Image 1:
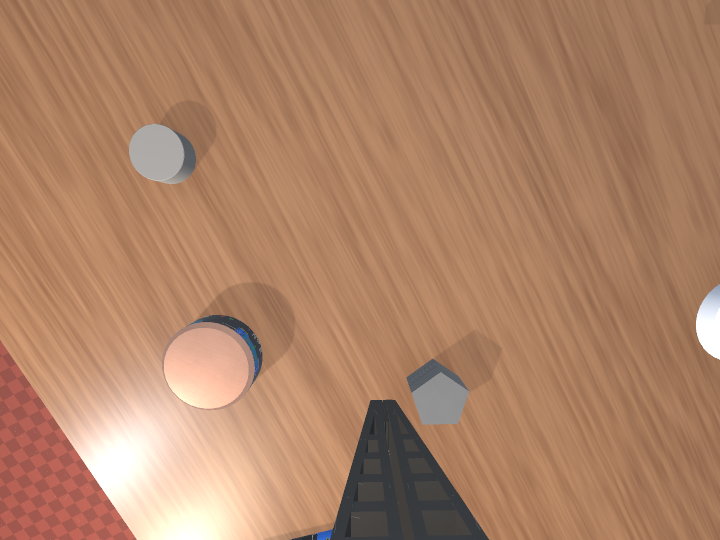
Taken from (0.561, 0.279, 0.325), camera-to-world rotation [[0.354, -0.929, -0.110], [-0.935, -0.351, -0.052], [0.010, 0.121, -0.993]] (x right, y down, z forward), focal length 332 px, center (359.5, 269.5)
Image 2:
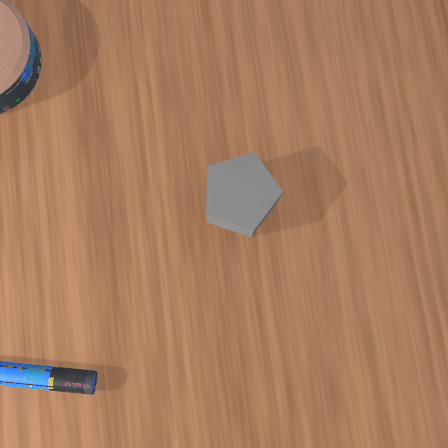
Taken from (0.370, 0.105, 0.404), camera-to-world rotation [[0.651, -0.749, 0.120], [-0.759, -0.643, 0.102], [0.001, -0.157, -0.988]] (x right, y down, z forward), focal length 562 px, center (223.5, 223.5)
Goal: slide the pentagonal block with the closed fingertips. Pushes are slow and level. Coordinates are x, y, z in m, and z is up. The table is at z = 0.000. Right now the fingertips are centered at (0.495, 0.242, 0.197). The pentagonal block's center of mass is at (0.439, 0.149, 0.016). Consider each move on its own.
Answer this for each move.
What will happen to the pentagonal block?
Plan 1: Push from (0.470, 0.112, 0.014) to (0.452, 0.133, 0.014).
It slides along with almost no turn.
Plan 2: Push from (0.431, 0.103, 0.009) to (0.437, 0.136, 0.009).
It slides along with almost no turn.
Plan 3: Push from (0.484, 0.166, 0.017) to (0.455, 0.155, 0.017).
It slides along with almost no turn.
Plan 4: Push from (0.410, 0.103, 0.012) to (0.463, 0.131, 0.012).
It slides, and turns counterclockwise by about 20° (seen from above).
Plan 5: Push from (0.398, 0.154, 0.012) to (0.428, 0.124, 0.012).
It slides, and turns counterclockwise by about 15° (seen from above).
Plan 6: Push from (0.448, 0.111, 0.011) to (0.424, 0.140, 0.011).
It slides, and turns clockwise by about 30° (seen from above).
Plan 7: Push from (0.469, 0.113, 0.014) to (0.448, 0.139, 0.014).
It slides along with almost no turn.
